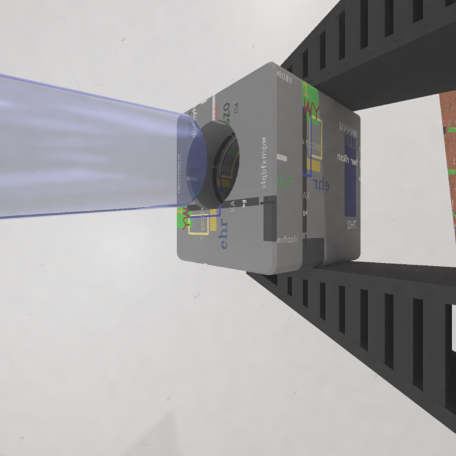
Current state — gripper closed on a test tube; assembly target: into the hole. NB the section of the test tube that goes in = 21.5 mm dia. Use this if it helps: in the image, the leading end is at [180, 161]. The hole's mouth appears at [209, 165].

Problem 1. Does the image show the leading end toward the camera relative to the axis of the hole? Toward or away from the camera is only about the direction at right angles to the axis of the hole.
yes
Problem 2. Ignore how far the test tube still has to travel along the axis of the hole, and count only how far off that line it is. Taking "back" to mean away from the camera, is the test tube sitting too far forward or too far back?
too far forward
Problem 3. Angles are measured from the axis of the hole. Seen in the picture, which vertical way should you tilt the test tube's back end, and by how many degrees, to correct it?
Up, 5.3°
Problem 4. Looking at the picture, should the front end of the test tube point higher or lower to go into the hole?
lower
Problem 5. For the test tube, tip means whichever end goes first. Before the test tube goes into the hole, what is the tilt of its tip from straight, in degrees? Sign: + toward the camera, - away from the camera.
-5.3°
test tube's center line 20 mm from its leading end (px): [92, 155]
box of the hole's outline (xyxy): [186, 120, 239, 209]
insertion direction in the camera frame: [0.75, 0.00, 0.66]
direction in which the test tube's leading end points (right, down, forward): [0.71, -0.11, 0.70]
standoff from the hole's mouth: 10 mm
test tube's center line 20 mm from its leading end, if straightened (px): [90, 145]
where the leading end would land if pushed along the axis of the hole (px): [213, 167]
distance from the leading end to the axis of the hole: 2 mm
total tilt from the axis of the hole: 7.5 deg
